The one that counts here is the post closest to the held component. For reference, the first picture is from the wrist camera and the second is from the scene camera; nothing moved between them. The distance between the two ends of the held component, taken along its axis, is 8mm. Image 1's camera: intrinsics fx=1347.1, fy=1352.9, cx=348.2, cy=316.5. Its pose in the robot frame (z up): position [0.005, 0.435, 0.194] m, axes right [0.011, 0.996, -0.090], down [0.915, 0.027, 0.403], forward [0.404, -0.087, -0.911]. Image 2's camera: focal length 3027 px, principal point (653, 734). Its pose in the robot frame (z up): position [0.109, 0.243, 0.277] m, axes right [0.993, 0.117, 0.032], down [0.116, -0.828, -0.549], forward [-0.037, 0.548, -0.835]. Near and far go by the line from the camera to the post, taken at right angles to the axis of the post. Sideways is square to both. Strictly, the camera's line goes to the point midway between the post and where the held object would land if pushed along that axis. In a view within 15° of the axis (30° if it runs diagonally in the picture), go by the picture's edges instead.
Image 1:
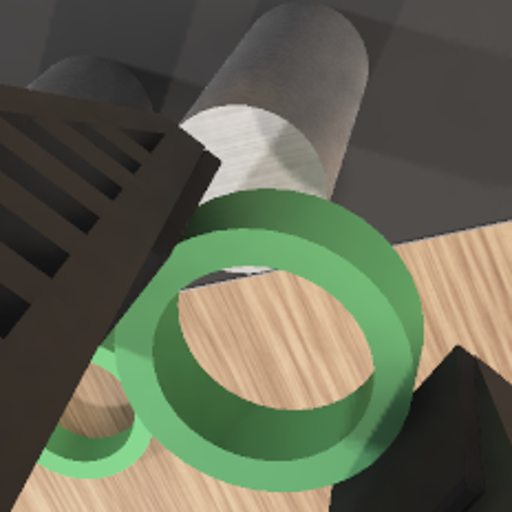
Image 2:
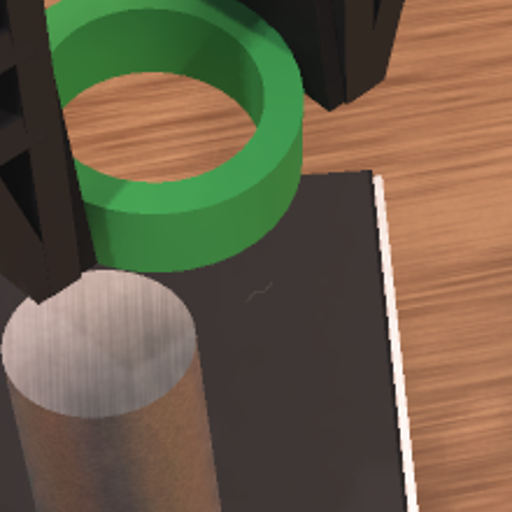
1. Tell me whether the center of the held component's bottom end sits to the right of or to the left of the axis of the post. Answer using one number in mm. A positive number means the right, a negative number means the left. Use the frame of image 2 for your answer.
+7.3

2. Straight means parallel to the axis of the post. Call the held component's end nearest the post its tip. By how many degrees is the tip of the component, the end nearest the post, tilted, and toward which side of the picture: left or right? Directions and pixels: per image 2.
4° to the left

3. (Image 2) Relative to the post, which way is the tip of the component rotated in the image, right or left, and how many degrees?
Left, 4 degrees

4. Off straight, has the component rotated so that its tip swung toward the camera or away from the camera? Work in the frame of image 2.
Away from the camera

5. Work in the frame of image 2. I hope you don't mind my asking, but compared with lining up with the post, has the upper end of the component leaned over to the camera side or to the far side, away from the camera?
Camera side

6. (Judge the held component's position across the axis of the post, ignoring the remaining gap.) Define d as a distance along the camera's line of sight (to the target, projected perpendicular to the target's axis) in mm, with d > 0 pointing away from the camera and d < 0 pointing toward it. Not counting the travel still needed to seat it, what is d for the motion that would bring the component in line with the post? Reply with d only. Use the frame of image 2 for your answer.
-4.1

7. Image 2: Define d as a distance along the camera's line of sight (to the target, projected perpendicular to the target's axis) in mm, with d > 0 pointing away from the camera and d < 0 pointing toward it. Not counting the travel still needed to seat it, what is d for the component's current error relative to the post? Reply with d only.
4.1

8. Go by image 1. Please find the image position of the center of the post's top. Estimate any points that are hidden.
(240, 191)

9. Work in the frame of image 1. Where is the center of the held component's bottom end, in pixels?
(281, 319)

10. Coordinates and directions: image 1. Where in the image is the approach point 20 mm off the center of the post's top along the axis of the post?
(201, 268)

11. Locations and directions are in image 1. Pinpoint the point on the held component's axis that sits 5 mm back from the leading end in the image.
(269, 349)

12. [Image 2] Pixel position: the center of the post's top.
(98, 342)

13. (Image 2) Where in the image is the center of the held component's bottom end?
(154, 156)

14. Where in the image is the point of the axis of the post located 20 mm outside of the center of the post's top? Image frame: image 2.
(69, 184)

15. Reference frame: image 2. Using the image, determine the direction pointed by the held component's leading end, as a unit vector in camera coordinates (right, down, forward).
[-0.12, 0.48, 0.87]

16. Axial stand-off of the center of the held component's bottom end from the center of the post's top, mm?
17.7 mm

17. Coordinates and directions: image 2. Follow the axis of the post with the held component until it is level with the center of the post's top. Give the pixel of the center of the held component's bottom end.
(175, 296)

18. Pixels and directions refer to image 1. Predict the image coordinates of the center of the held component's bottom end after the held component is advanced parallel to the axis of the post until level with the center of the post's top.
(306, 246)

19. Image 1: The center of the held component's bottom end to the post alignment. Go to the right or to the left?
Left

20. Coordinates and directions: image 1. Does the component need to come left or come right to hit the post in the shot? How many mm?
Left, 8.0 mm

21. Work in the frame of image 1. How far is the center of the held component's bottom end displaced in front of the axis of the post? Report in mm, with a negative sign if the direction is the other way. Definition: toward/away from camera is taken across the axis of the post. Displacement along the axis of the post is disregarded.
-2.6

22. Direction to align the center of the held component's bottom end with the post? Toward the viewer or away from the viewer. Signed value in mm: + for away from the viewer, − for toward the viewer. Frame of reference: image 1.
-2.6

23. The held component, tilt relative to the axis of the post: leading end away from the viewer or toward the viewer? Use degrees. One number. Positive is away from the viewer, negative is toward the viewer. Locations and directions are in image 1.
-6

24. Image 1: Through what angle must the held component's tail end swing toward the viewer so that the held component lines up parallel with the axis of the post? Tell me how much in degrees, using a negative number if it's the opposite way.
+6
